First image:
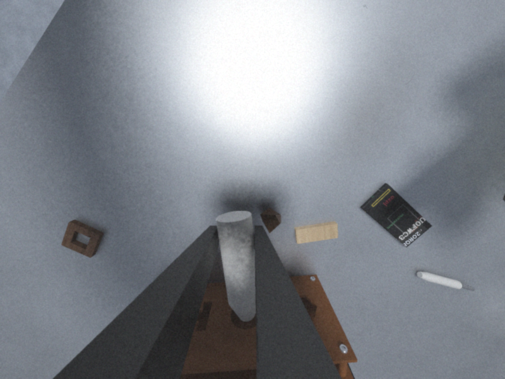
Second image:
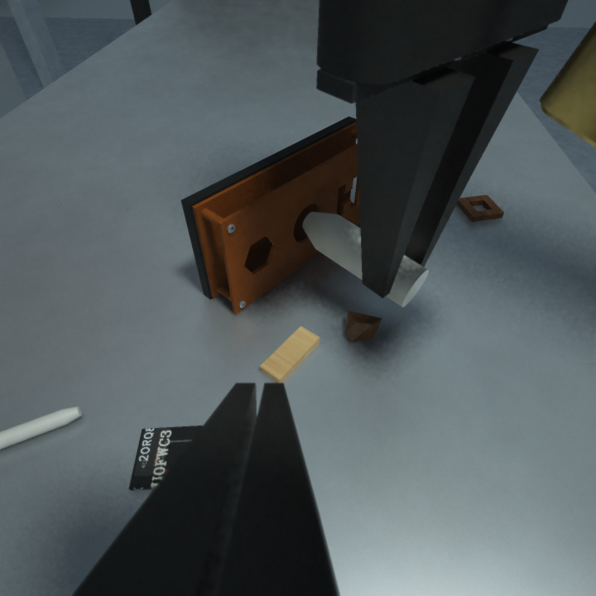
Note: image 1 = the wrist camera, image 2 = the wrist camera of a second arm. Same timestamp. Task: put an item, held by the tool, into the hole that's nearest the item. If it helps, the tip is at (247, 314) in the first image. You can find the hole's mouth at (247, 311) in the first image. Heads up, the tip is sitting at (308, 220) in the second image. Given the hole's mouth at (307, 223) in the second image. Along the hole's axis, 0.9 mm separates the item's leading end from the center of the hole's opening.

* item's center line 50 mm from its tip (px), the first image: (239, 255)
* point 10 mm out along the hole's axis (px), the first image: (245, 301)
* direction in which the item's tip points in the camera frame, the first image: [0.11, 0.98, 0.15]
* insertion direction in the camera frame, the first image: [0.10, 0.96, 0.27]
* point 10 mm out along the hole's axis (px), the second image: (319, 229)
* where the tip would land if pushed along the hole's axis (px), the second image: (307, 220)
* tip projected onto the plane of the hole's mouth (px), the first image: (247, 315)
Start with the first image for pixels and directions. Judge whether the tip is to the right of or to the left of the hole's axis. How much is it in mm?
left, 1 mm
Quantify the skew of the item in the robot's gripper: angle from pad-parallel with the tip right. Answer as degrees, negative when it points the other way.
6
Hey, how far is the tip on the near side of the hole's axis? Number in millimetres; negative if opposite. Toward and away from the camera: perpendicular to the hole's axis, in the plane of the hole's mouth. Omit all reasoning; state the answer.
3
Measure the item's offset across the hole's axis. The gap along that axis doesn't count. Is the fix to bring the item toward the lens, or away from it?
Away from the lens, 3 mm.
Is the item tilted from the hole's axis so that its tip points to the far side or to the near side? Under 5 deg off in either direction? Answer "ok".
near side
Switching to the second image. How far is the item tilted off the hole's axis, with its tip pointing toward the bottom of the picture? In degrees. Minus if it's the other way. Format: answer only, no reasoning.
-4
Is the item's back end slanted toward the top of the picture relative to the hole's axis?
no
